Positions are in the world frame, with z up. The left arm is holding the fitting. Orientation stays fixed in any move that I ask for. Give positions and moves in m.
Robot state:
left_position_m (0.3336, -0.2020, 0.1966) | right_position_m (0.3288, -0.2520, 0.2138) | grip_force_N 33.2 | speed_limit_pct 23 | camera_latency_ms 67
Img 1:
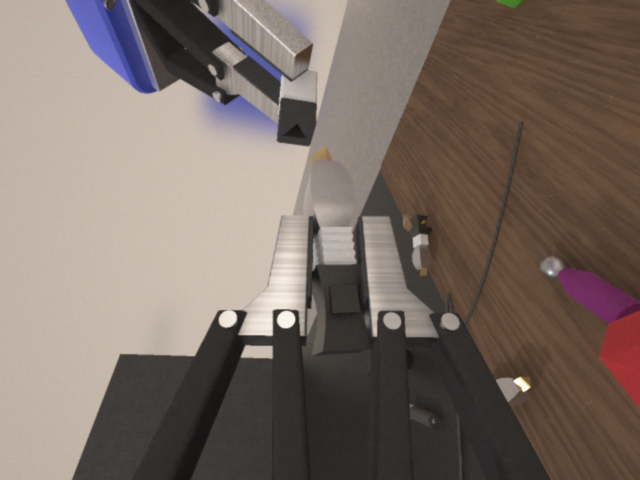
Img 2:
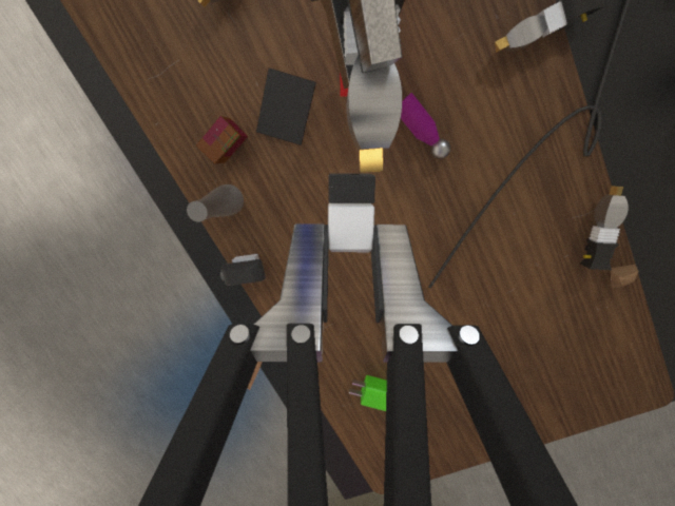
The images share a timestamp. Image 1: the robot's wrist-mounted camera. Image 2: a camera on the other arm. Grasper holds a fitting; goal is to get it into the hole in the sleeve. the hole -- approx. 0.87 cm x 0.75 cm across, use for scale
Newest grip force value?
33.2 N
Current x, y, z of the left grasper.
(0.3336, -0.2020, 0.1966)
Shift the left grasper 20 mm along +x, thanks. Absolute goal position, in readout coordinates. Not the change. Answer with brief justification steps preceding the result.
Now at (0.3336, -0.2020, 0.1966)
Move by (0.0200, 0.0000, 0.0000)
x: 0.3336 + 0.0200 = 0.3536
y: -0.2020 + 0.0000 = -0.2020
z: 0.1966 + 0.0000 = 0.1966
Answer: (0.3536, -0.2020, 0.1966)
